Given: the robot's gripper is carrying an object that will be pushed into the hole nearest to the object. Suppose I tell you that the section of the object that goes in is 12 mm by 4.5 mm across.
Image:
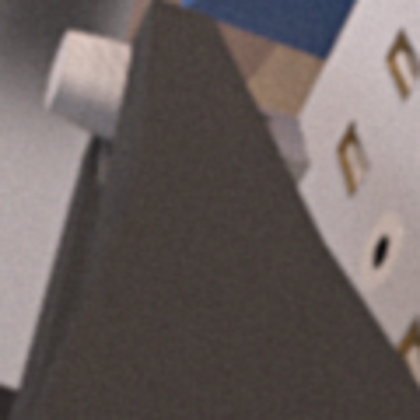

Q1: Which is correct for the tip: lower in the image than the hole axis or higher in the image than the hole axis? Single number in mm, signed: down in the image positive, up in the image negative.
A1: 1.8
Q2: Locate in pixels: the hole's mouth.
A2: (351, 158)
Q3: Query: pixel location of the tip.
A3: (298, 154)
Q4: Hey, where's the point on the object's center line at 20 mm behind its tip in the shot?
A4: (159, 106)
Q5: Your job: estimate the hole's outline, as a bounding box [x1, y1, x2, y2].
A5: [336, 120, 368, 198]
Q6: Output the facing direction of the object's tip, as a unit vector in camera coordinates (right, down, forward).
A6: [0.93, 0.35, 0.13]
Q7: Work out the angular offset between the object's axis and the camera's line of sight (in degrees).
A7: 72
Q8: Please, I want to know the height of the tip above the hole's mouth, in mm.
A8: 6.3
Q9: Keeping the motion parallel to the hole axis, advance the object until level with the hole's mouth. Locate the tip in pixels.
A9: (340, 168)
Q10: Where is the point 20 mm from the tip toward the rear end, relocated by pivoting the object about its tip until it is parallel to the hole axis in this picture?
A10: (159, 106)
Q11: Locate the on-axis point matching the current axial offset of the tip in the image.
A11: (309, 143)
